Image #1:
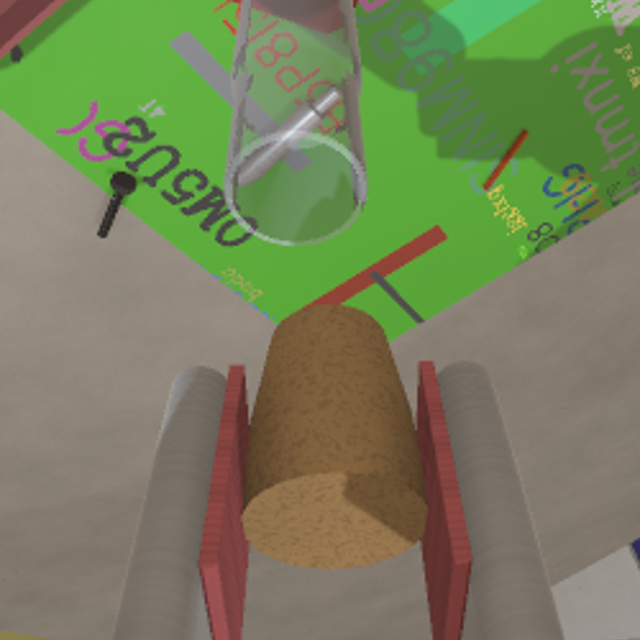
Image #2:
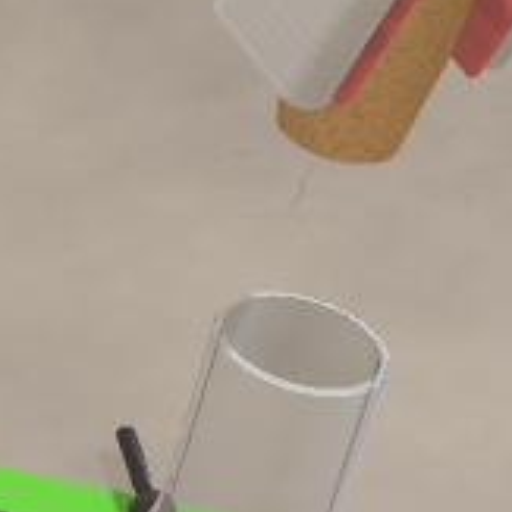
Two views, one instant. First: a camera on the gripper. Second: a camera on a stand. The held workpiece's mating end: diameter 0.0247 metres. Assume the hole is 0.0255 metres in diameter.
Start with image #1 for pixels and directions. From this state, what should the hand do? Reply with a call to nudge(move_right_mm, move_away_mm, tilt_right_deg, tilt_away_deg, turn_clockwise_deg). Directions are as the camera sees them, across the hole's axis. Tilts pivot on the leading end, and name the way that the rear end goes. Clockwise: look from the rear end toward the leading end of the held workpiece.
nudge(-5.4, -1.7, 0, 0, 0)
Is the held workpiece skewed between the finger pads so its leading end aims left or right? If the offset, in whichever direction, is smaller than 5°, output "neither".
neither
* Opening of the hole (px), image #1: (295, 192)
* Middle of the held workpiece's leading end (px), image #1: (328, 345)
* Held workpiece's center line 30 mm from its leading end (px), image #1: (334, 500)
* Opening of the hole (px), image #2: (302, 341)
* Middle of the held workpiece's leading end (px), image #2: (337, 130)
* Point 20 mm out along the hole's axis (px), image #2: (336, 236)
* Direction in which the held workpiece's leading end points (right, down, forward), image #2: [-0.17, 0.81, 0.56]
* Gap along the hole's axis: 39.6 mm
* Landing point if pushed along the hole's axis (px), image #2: (270, 342)
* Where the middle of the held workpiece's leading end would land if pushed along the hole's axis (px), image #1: (323, 198)
